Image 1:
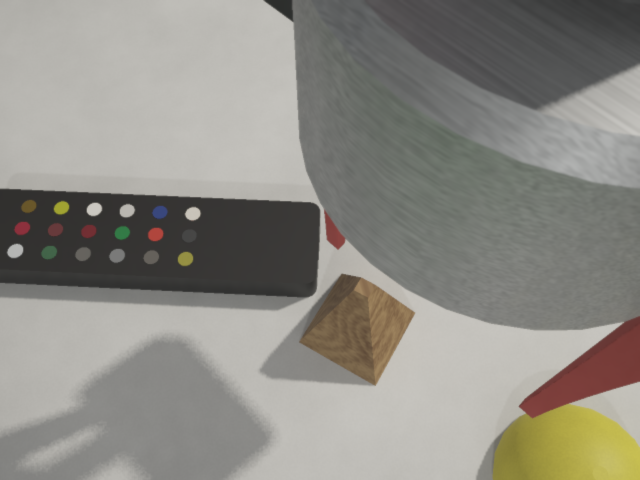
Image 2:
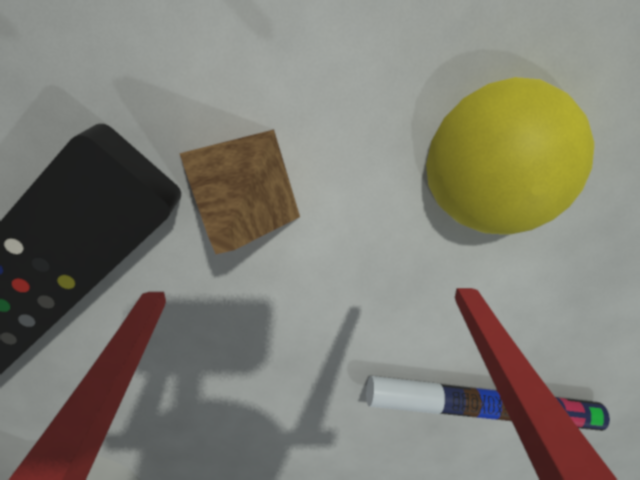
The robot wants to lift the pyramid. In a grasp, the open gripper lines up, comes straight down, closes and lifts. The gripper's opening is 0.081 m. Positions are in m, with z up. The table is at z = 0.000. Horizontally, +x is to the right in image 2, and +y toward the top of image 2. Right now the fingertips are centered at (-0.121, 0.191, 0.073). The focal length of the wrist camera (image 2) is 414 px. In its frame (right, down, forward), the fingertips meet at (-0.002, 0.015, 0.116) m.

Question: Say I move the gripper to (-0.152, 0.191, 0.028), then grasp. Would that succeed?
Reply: Yes.

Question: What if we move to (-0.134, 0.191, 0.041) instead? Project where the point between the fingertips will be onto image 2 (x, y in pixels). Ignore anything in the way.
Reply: (274, 240)

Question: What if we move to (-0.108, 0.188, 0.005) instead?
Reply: (341, 202)

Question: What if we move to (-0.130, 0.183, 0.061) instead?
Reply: (284, 292)

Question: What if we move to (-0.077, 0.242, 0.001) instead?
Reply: (426, 66)

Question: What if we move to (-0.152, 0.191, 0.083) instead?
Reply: (191, 320)

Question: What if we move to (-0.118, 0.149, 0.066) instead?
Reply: (322, 381)

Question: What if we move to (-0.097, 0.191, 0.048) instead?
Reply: (384, 247)
